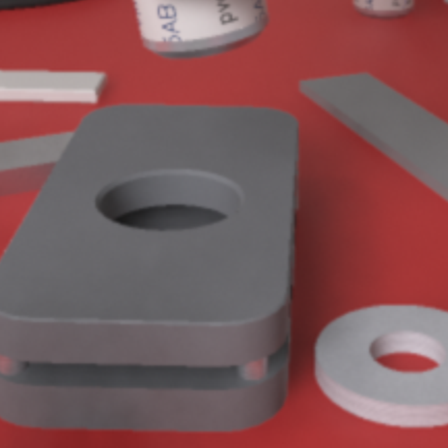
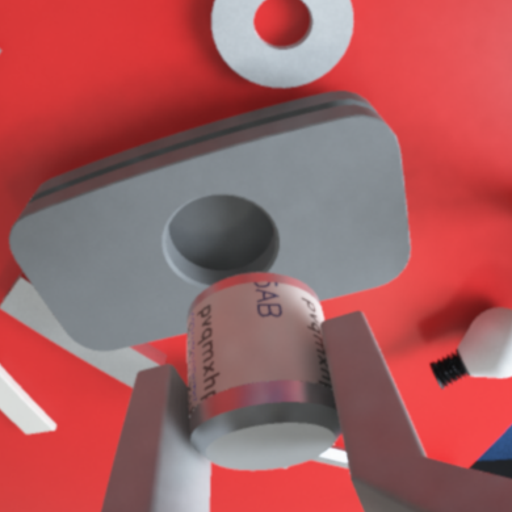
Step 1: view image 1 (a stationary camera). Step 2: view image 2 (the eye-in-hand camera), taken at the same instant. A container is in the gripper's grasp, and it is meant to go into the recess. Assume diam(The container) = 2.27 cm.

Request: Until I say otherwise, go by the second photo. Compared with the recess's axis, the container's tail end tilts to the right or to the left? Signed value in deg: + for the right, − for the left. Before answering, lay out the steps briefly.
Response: Leading end at (253,308)
20 mm back along its center line: (266,414)
If it were straight, that would be at (259,402)
The difference has a component of 7.6 px to the right
At about 6.87 px/mm, that's 7.6 / 6.87 = 1.1 mm
Its tail end leans asin(1.1 / 20) = 3° that way, so its leading end points to the left
So: 3
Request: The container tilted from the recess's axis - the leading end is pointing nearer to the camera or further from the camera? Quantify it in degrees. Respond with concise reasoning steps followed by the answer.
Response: If it were straight, the container would be seen about 42° from end-on
It's seen about 53° from end-on
Its tail end leans 53 - 42 = 11° further from the camera, so its leading end points nearer to the camera
So: 11° nearer
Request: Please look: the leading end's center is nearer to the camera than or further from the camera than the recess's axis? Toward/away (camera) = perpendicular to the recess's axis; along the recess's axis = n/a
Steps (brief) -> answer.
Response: The second photo: leading end at (253,308), recess at (220,245)
The first photo: leading end at (208,41), recess at (170,197)
Let g be the gap along the axis, d the offset away from the second photo's camera, and s the offset to the right in the second photo
s ≈ 6.3 mm
In the second photo it looks 10.7 mm out along the axis: 0.57 g + 0.82 d - 0.04 s = 10.7
In the first photo it looks 27.5 mm out along the axis: 0.91 g + 0.17 d - 0.37 s = 27.5
Solving: g = 34.8 mm, d = -10.8 mm
So: nearer
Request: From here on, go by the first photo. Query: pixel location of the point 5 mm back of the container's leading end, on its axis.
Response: (203,14)
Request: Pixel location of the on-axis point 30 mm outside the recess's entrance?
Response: (168,50)
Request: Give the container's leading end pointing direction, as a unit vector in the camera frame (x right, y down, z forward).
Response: [0.16, 0.95, 0.26]
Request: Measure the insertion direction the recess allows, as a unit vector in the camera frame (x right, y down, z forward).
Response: [-0.02, 0.96, 0.26]
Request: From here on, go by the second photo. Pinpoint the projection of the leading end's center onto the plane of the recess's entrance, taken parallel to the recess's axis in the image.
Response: (247,207)
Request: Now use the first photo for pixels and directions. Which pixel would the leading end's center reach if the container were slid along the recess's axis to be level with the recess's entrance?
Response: (209,219)
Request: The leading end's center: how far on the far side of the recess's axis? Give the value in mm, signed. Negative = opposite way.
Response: -10.1
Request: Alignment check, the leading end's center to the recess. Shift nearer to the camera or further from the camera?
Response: further
